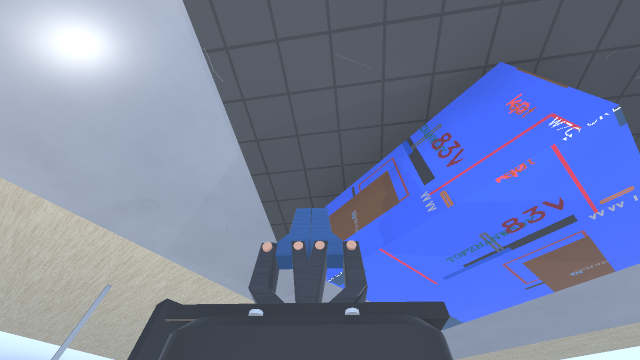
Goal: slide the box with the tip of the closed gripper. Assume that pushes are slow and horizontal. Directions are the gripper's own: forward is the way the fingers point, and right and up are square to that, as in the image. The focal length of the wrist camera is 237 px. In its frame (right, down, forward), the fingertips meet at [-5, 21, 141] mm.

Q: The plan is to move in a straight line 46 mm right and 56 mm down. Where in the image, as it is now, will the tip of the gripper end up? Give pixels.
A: [379, 267]

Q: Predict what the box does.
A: It slides, and turns counterclockwise by about 15° (seen from above).

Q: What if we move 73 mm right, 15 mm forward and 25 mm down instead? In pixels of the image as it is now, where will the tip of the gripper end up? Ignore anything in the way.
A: [420, 221]

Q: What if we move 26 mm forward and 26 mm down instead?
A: [315, 214]

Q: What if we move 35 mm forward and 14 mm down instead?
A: [315, 194]

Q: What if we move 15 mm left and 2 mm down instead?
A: [288, 217]

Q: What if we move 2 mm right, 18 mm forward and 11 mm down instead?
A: [316, 207]

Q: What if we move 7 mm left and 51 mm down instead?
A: [306, 264]

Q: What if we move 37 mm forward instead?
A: [314, 177]
